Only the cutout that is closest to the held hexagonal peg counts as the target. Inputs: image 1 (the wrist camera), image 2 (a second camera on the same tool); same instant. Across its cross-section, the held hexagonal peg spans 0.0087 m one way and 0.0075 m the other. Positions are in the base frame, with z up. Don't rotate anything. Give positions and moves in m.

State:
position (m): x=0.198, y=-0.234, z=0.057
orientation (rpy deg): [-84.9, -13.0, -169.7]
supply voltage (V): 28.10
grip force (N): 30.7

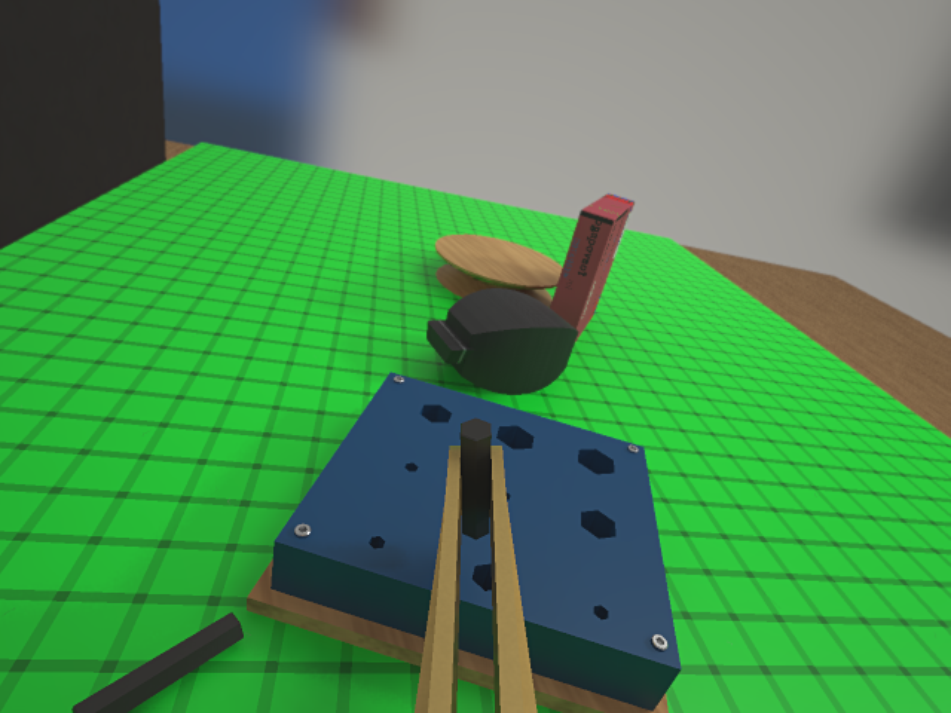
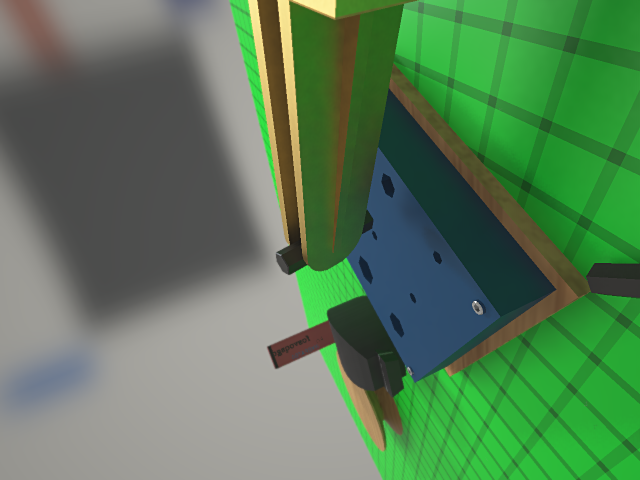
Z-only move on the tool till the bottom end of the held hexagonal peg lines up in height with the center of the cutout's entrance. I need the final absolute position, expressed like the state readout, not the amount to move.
x=0.198, y=-0.234, z=0.045
